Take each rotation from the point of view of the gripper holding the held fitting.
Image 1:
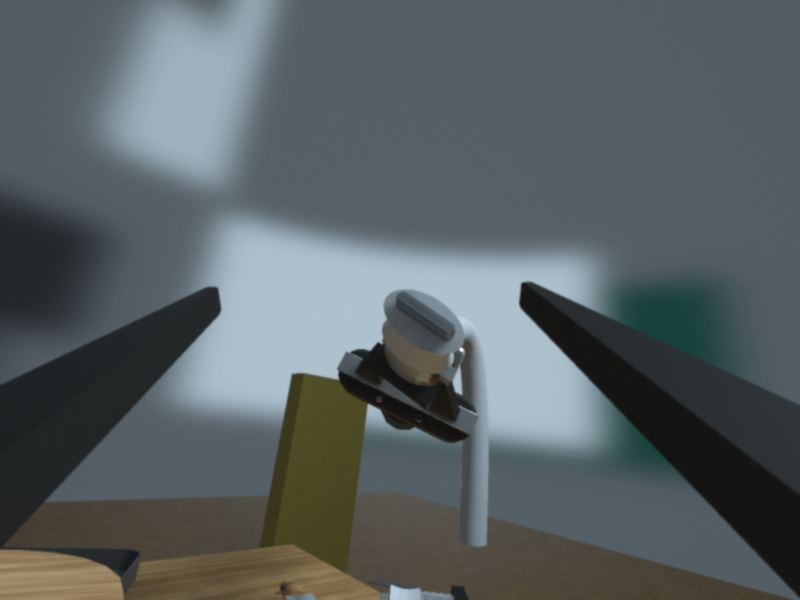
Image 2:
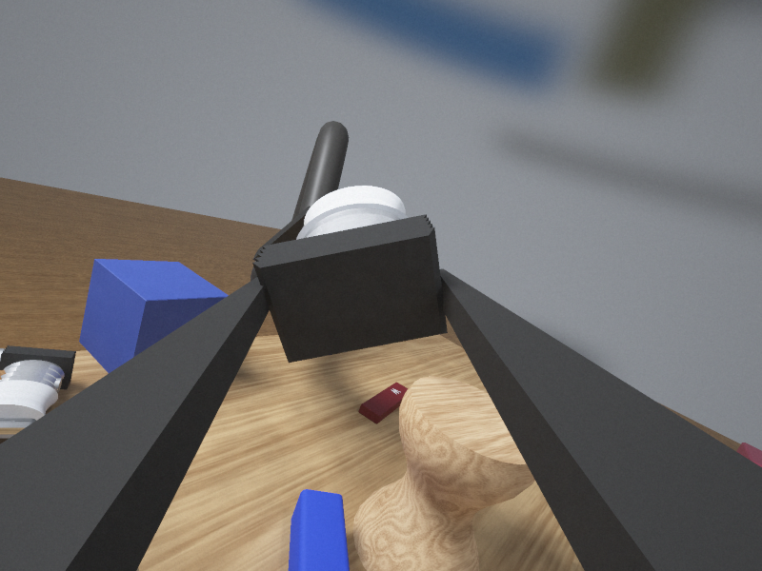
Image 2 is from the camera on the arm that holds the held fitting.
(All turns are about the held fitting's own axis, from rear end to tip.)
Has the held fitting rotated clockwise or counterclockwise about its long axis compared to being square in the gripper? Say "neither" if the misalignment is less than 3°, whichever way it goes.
Counterclockwise
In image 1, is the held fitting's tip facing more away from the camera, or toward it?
Toward
